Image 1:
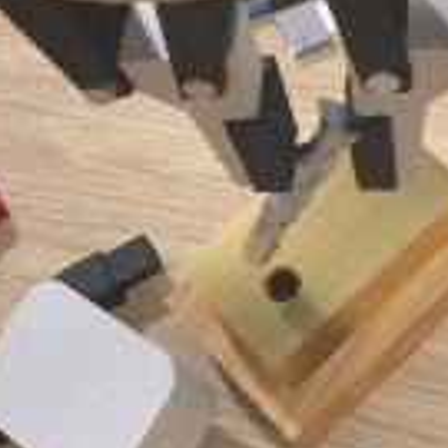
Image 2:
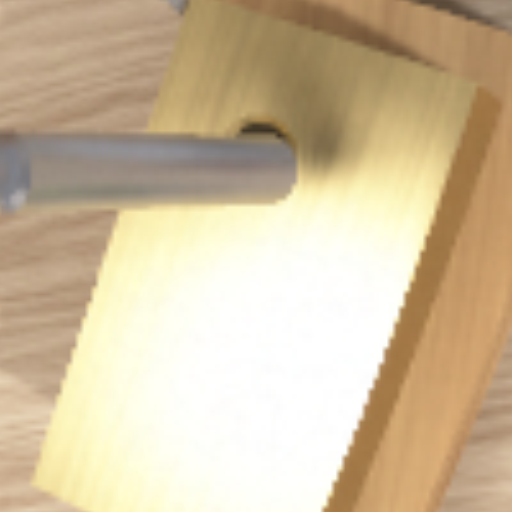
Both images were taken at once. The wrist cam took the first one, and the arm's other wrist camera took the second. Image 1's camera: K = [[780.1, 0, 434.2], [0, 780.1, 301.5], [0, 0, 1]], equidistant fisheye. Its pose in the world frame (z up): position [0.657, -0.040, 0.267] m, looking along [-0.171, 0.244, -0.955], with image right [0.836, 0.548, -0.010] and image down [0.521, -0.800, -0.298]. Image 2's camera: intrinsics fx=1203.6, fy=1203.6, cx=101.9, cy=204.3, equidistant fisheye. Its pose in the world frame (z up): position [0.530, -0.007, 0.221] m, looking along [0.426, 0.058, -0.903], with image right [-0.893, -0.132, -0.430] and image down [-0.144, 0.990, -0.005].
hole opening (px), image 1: (281, 283)
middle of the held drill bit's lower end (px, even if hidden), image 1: (256, 251)
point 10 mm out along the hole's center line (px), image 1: (274, 271)
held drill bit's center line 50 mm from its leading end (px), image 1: (287, 200)
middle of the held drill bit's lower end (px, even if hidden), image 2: (275, 170)
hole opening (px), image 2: (257, 155)
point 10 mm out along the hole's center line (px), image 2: (233, 151)
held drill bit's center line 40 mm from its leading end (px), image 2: (25, 171)
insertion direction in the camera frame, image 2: [0.43, 0.00, 0.90]
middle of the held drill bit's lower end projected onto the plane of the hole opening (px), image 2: (302, 173)
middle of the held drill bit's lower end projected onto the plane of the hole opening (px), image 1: (266, 266)
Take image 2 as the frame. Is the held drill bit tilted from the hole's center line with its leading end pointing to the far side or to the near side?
near side
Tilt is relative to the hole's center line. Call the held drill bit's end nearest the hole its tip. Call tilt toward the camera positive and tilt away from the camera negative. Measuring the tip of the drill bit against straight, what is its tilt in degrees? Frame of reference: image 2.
+22°
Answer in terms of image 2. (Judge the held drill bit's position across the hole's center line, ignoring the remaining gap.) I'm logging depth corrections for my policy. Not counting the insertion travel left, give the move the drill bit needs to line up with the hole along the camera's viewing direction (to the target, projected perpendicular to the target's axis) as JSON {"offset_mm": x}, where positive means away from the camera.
{"offset_mm": 7}
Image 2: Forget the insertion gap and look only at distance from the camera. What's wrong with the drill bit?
Too close to the camera.
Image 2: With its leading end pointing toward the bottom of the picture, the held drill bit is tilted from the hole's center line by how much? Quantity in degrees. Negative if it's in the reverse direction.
-4
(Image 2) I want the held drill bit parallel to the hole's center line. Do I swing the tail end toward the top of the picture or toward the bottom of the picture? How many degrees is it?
up, 4°
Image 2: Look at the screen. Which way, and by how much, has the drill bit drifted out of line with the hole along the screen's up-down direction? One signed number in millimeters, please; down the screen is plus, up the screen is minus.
+2 mm
